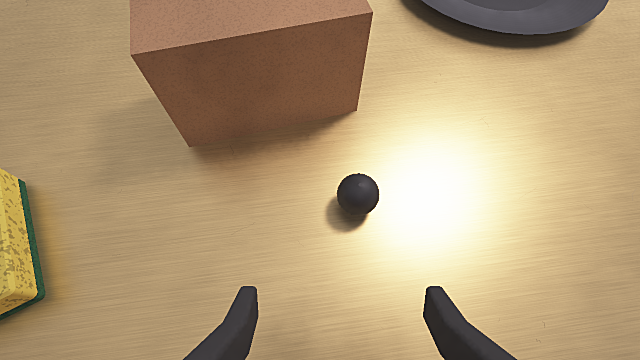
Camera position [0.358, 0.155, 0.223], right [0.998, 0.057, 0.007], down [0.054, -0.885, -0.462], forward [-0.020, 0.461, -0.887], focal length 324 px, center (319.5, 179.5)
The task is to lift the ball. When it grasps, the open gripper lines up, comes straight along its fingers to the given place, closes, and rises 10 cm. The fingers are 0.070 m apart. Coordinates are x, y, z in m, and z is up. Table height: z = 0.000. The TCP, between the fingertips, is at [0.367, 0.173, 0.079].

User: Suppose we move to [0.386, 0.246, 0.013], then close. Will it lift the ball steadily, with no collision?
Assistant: Yes.

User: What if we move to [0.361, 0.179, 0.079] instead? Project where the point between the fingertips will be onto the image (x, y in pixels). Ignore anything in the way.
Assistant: [327, 287]

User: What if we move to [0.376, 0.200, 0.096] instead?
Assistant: [367, 228]

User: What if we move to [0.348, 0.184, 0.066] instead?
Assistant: [299, 278]

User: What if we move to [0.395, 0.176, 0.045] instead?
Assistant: [391, 307]
